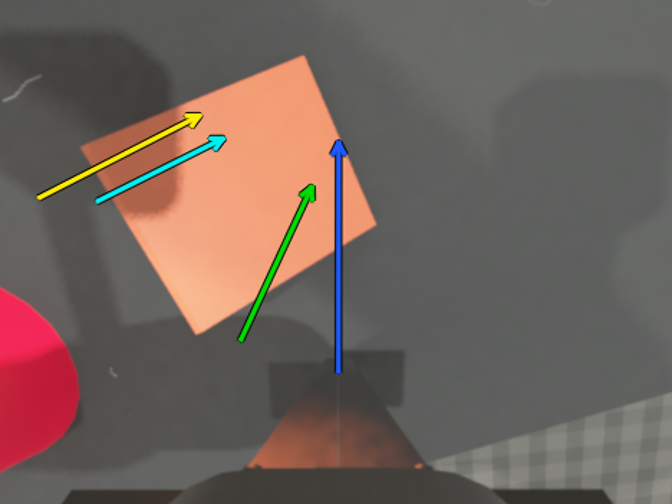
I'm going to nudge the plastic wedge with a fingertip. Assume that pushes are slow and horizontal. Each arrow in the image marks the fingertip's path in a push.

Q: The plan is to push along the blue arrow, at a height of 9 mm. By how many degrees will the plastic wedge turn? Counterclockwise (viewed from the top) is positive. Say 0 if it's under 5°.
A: 40
